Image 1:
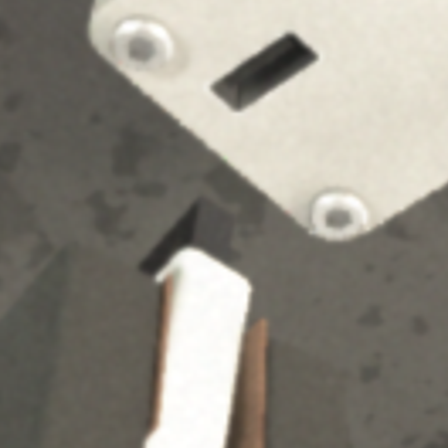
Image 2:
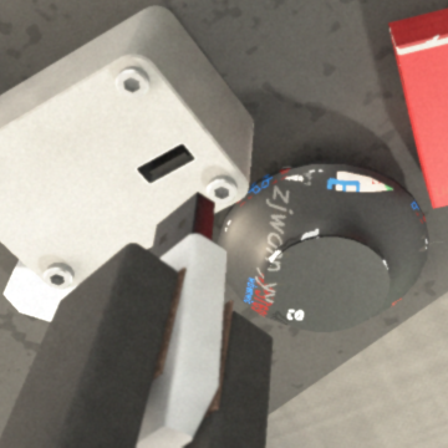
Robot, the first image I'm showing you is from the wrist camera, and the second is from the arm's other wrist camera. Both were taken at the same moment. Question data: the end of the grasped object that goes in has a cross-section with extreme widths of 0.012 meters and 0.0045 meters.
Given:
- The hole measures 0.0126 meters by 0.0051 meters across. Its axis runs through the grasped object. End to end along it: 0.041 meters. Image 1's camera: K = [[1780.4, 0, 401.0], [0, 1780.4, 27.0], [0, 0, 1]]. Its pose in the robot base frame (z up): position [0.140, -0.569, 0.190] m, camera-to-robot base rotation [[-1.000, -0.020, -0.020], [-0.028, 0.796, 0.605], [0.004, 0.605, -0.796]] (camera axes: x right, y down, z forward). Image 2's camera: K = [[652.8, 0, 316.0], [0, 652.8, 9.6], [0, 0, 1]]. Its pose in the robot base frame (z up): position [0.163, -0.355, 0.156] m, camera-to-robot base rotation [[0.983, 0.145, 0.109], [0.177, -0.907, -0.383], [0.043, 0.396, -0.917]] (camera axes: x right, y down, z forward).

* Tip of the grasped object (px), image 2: (185, 213)
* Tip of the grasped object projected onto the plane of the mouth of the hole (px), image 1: (204, 109)
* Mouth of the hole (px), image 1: (263, 72)
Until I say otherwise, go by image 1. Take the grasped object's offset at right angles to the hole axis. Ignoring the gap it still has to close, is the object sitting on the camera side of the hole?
No
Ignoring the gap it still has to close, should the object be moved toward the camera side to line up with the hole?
Yes
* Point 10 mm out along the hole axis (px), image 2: (157, 193)
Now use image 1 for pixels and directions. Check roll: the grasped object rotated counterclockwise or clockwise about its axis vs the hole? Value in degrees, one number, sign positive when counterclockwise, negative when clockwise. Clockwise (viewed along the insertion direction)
13
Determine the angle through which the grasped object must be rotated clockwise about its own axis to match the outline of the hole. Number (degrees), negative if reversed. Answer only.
13
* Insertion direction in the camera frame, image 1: [0.00, -0.61, 0.80]
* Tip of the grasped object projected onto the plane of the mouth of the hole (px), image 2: (199, 147)
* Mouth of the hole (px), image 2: (165, 163)
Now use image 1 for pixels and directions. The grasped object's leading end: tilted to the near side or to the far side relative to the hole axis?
Far side
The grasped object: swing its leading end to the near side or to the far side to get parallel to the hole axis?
Near side
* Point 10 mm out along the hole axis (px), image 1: (258, 131)
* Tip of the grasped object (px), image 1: (186, 241)
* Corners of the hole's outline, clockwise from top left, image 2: (135, 168), (182, 142), (196, 159), (149, 184)
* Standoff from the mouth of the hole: 21.1 mm
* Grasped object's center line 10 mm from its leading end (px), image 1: (172, 304)
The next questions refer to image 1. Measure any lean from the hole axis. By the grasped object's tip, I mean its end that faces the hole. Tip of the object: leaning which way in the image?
Right
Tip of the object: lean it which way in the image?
Left
